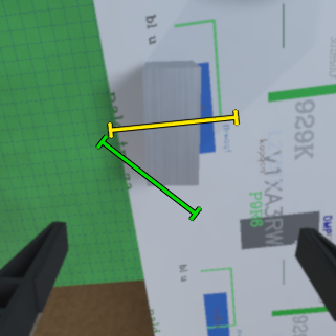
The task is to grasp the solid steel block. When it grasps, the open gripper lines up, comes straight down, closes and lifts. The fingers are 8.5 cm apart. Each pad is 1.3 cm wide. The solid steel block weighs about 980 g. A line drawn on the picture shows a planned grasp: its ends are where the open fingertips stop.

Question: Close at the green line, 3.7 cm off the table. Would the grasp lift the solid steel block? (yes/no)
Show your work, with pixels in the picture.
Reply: Open fingertips: (102, 141) and (195, 213)
Way in: clear.
The fingers overlap it by 1.1 cm from their tips.
They meet a corner or a slope.
That's too steep for friction to hold.
Answer: no
